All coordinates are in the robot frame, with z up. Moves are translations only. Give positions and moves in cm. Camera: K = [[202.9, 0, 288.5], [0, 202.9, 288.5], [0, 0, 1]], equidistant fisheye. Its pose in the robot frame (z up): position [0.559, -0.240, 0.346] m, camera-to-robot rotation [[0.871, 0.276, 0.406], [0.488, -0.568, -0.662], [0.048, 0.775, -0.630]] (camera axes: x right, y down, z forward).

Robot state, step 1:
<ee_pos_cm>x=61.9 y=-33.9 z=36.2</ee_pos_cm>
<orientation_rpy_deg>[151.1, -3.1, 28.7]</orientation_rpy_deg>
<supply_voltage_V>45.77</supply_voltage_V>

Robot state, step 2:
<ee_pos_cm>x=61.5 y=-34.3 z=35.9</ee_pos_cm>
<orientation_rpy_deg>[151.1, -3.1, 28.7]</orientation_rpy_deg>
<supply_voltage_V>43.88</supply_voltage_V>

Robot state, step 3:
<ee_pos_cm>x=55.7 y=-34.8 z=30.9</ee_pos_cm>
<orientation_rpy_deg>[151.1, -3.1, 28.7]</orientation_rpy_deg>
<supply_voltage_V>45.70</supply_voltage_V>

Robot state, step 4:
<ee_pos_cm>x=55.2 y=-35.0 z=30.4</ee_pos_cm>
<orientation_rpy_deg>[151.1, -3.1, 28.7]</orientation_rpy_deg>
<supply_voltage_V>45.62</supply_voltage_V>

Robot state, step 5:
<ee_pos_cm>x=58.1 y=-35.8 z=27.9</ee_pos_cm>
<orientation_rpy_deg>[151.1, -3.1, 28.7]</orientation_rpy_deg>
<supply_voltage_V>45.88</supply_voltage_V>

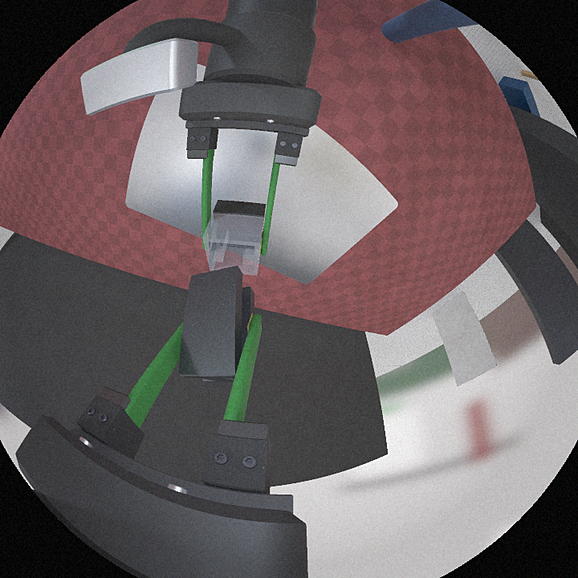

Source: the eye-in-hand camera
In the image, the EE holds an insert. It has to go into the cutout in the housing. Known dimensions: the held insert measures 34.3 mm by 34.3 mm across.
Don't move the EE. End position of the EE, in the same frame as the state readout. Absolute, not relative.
x=58.1 y=-35.8 z=27.9
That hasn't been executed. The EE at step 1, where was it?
x=61.9 y=-33.9 z=36.2
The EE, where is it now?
x=58.1 y=-35.8 z=27.9
